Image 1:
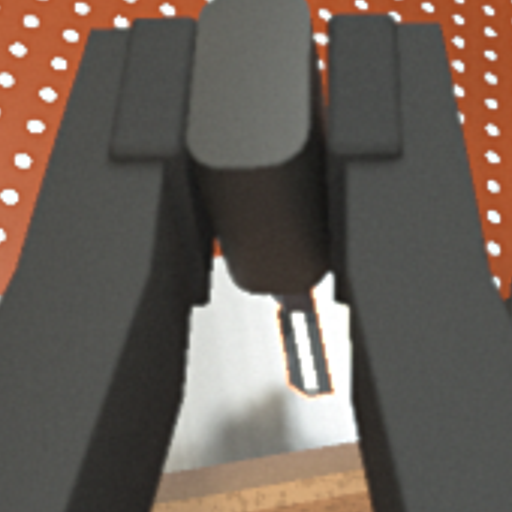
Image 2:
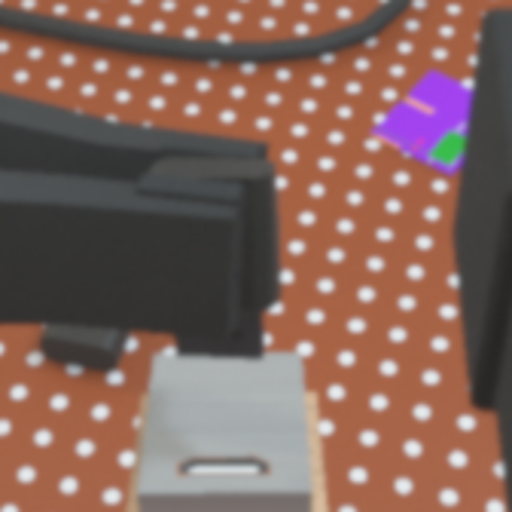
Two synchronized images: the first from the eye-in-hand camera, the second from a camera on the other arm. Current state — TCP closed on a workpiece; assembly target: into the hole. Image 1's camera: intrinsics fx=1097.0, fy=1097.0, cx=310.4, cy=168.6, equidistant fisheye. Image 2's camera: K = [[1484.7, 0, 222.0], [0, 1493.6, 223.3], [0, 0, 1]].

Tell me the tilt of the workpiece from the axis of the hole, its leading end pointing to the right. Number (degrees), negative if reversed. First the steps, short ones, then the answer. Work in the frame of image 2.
Leading end at x=221, y=353
30 mm back along its center line: x=212, y=171
If it were straight, that would be at x=217, y=174
The difference has a component of 4.5 px to the left
At about 6.59 px/mm, that's 4.5 / 6.59 = 0.7 mm
Its tail end leans asin(0.7 / 30) = 1° that way, so its leading end points to the right
=> 1

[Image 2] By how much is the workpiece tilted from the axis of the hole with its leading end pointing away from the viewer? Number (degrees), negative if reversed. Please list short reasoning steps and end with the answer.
If it were straight, the workpiece would be seen about 63° from end-on
It's seen about 66° from end-on
Its tail end leans 66 - 63 = 3° away from the viewer, so its leading end points toward the viewer
=> -3

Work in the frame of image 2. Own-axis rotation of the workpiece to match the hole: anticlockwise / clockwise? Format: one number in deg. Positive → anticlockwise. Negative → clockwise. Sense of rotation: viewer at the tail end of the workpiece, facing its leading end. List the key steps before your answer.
Across its leading end, its midline runs from x=178, y=351 to x=264, y=354
Matched to the hole, that would run from x=177, y=354 to x=265, y=351
So it's rolled about 11° clockwise
=> 11
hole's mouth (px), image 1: x=303, y=343
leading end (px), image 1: x=292, y=254
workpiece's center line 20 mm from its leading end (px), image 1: x=267, y=145
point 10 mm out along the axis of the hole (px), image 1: x=297, y=304
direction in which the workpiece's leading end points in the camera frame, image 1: [0.10, 0.55, 0.83]
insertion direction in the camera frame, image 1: [0.06, 0.58, 0.81]
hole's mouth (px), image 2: x=223, y=465
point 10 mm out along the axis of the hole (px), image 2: x=222, y=412
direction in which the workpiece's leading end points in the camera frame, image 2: [0.04, 0.94, 0.33]
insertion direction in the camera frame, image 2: [0.02, 0.93, 0.38]
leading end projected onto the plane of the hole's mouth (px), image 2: x=224, y=466
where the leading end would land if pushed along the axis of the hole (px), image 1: x=304, y=342
